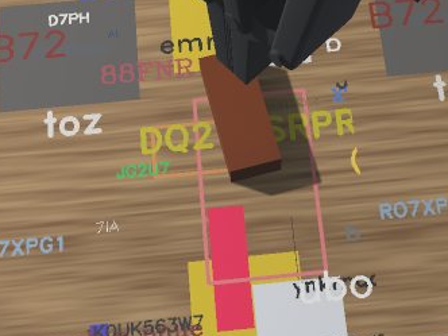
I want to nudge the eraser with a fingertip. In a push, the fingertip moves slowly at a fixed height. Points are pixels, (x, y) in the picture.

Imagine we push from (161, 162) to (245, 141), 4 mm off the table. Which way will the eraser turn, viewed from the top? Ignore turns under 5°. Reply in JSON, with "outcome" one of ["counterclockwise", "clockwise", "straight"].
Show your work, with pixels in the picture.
In the picture, it goes mostly right.
The center of mass is at (239, 113).
The push's line passes below the center of mass.
Pushing right, below the center of mass, turns it counterclockwise.
Answer: {"outcome": "counterclockwise"}
